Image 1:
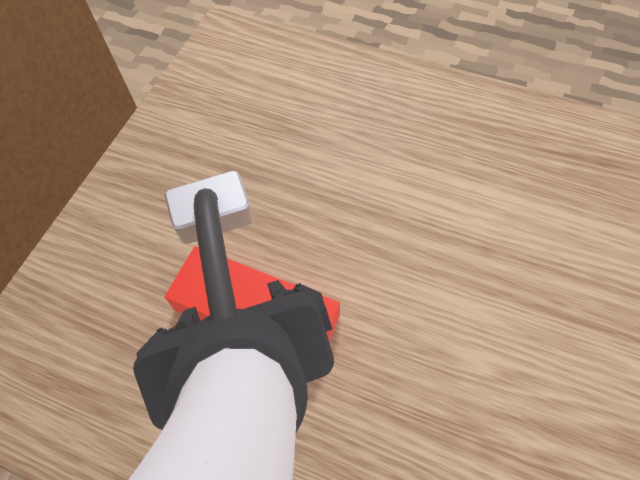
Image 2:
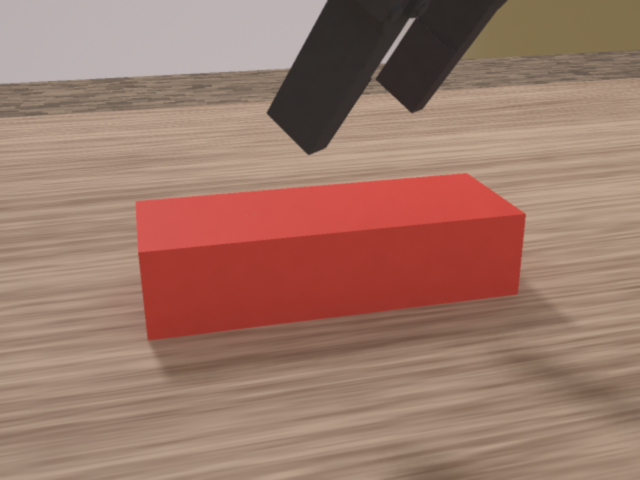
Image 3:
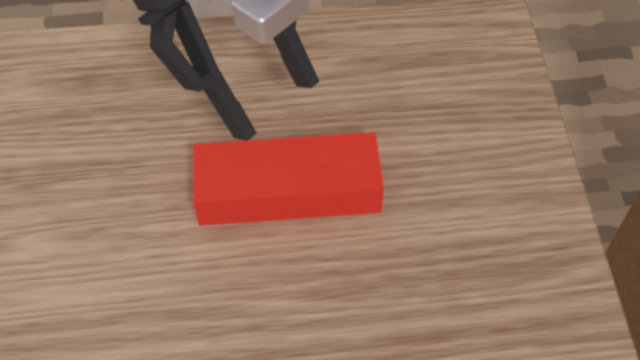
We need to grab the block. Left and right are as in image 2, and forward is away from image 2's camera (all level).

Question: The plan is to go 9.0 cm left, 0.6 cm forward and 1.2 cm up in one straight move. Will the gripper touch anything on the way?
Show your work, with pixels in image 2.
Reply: Path of the gripper's tip: [352, 110] to [109, 76]
Height above the table: 8.3 cm to 9.5 cm
Nothing is in the way.
Answer: No
